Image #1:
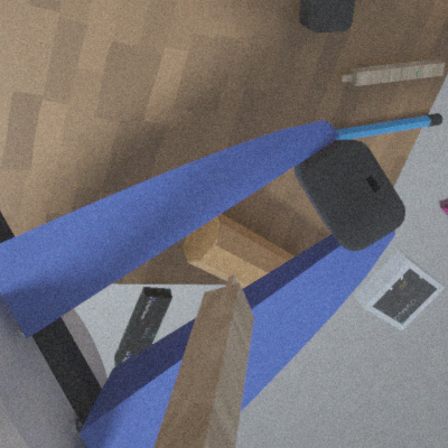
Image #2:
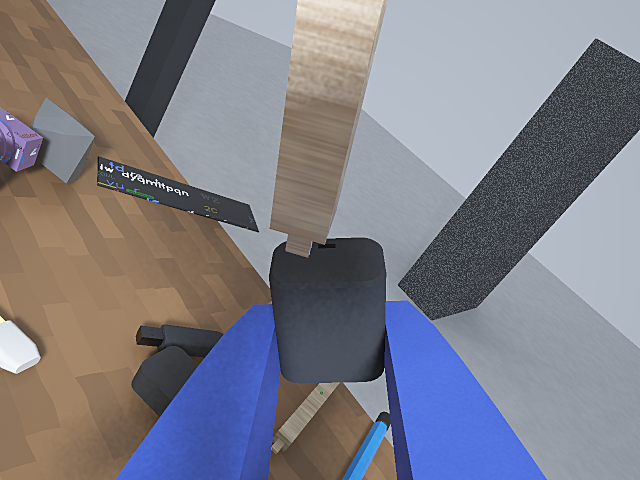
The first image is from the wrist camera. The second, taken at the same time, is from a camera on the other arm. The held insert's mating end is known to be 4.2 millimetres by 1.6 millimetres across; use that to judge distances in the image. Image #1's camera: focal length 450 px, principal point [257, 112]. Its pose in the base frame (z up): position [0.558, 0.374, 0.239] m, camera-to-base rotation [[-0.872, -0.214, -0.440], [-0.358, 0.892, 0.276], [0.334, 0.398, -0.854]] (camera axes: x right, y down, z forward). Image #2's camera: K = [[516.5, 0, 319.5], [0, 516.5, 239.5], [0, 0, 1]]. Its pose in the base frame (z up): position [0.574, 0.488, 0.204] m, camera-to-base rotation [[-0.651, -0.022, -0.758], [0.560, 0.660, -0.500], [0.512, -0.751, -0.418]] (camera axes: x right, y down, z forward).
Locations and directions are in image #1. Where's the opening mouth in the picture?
[372, 183]
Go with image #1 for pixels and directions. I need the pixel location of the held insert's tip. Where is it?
[234, 283]
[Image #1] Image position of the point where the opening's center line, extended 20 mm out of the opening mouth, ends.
[392, 192]
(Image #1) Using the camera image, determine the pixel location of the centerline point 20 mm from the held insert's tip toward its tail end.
[219, 346]
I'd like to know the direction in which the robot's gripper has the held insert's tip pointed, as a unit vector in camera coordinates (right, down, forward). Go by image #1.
[0.09, -0.25, 0.96]
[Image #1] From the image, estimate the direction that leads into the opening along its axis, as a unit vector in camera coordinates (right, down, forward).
[0.00, 0.05, 1.00]
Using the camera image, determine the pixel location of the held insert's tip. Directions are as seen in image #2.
[297, 251]
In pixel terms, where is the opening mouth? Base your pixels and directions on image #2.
[326, 245]
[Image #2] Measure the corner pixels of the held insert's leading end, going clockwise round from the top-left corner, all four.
[287, 245], [310, 251], [308, 258], [285, 251]
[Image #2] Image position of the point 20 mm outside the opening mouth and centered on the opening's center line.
[323, 180]
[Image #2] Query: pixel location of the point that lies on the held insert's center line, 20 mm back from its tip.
[314, 161]
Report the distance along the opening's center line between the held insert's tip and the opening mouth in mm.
27.7 mm
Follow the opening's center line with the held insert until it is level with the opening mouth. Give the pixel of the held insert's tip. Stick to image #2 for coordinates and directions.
[307, 364]
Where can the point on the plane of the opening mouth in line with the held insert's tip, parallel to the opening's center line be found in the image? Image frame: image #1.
[239, 252]
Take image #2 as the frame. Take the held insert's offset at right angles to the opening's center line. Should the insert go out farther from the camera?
Yes
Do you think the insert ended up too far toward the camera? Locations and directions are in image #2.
Yes
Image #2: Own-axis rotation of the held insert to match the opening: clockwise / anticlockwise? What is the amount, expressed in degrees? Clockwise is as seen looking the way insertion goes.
12° anticlockwise
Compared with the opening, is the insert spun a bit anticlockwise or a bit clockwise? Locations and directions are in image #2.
clockwise
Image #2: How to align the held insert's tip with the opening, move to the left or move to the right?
right
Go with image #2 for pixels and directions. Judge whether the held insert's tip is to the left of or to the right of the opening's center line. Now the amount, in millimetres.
6.3 mm left
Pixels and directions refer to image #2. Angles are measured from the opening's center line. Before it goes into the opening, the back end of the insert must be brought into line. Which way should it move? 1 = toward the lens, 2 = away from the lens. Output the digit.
2
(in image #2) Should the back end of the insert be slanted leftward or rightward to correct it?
It should be slanted leftward.
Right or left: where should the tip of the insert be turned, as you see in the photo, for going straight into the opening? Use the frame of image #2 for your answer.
right
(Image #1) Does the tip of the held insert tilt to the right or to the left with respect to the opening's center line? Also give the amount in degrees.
5° right
